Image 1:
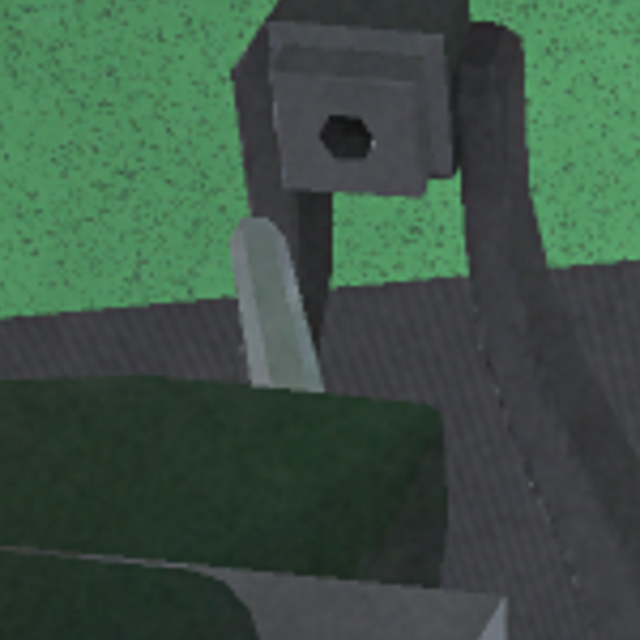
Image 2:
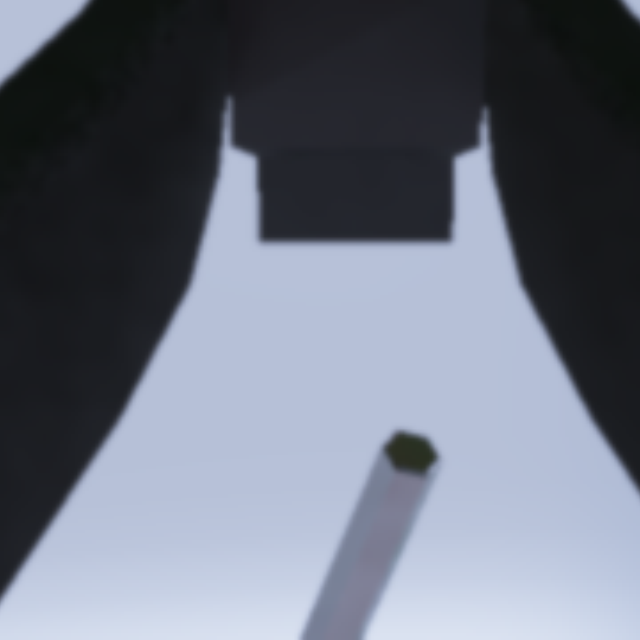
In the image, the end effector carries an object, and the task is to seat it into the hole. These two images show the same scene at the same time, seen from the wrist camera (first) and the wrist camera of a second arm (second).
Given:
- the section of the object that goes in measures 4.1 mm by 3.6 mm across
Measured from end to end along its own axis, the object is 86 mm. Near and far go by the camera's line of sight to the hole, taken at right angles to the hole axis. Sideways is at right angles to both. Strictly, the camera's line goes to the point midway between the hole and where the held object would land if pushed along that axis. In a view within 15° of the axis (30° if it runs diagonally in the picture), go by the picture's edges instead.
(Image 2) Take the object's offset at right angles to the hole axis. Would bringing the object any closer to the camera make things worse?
Yes
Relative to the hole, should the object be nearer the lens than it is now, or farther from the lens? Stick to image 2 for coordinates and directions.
Farther
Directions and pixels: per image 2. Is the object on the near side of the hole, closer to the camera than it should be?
Yes
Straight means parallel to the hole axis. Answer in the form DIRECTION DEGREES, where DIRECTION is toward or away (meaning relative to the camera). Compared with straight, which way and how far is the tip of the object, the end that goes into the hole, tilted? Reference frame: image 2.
toward 12.9
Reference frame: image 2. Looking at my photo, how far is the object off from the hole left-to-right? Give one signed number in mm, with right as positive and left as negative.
+4 mm
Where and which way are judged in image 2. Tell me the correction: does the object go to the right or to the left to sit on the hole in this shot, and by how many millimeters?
To the left, 4 millimeters
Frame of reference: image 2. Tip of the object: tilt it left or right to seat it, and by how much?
Left by 16.6°
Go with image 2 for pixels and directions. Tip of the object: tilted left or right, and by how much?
Right by 16.6°
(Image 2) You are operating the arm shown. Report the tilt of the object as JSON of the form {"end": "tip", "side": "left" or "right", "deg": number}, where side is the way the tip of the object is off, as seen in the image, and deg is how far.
{"end": "tip", "side": "right", "deg": 16.6}
